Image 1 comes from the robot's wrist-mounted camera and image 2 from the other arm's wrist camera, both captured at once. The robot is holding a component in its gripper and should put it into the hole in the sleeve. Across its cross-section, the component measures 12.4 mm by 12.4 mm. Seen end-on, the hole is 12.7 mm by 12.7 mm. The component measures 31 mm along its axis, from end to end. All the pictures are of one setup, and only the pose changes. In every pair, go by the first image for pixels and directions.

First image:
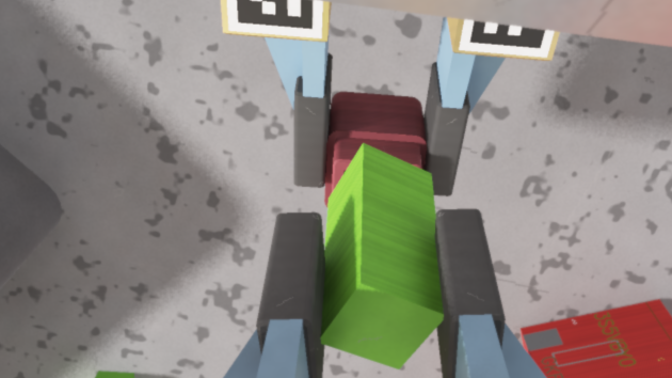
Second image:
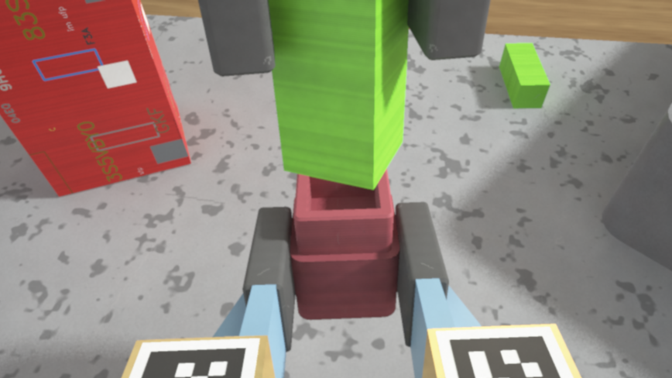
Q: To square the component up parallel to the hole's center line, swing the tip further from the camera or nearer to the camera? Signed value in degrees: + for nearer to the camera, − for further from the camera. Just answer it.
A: -3
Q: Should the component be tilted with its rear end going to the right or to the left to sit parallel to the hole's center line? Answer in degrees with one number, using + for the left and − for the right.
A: 0
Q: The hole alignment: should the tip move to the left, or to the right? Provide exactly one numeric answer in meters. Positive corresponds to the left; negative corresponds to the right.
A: +0.001
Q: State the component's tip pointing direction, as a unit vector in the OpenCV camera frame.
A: [-0.02, -0.65, 0.76]

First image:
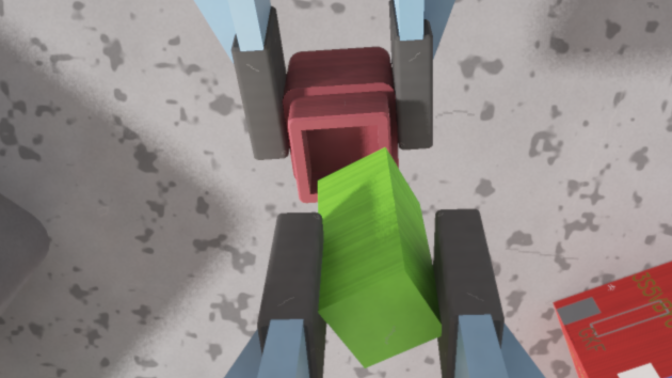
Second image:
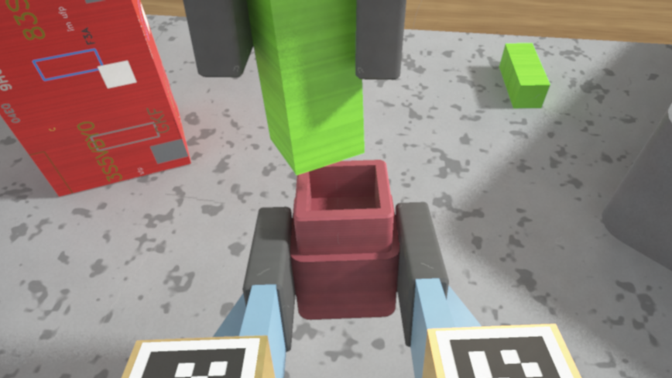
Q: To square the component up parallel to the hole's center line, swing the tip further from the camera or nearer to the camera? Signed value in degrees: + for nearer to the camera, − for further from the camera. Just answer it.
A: 0
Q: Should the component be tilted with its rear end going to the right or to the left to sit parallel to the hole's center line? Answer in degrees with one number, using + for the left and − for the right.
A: +2
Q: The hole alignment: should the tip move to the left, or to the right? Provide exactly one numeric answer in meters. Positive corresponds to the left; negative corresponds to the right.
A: +0.004
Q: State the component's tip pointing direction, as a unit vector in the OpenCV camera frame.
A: [-0.08, -0.59, 0.80]

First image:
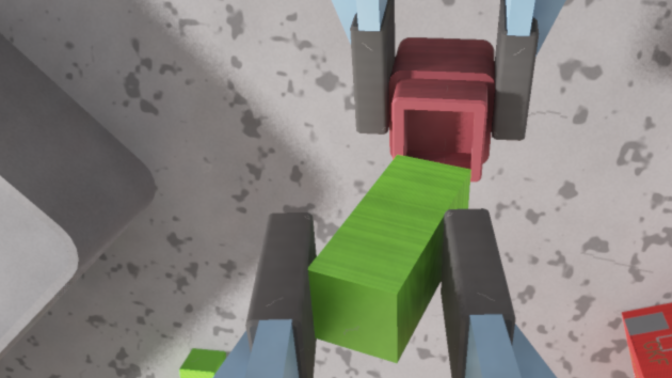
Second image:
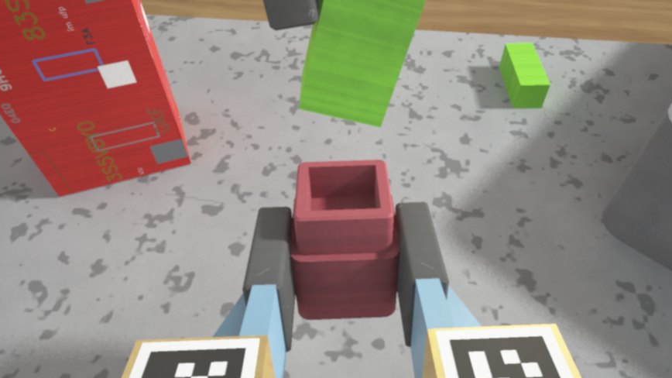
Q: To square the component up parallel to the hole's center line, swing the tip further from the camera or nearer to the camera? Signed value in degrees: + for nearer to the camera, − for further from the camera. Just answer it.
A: -1
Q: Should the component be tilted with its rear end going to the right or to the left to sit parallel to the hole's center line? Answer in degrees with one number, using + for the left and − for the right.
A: -16
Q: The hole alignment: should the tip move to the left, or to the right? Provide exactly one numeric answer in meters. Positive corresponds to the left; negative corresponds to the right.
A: 0.000
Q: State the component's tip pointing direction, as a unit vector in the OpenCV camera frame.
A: [0.38, -0.56, 0.74]
